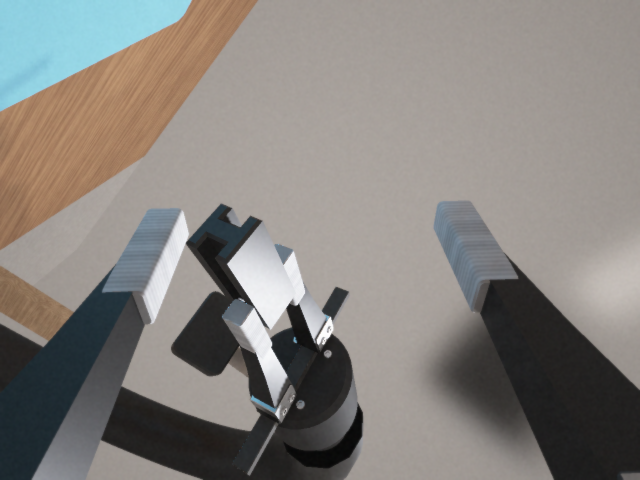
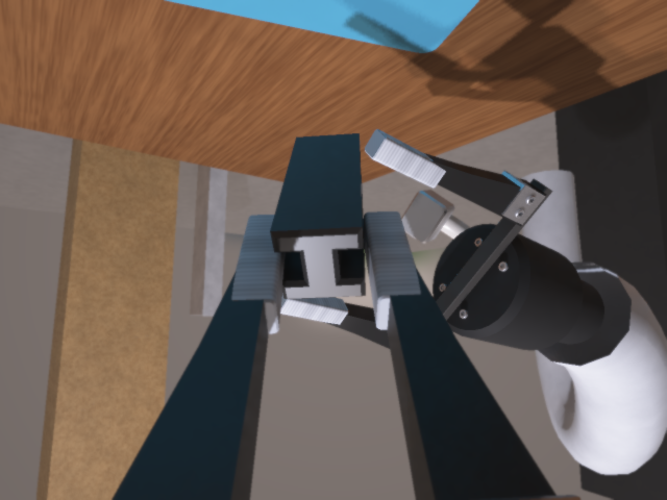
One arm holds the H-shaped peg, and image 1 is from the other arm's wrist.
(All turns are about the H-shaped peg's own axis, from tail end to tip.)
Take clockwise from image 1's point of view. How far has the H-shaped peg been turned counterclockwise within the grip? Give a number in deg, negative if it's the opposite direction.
-4
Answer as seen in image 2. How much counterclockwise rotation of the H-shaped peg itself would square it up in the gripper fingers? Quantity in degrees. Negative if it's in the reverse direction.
-4
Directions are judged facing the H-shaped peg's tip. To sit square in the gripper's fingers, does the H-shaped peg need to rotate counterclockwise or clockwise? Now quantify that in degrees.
counterclockwise, 4°
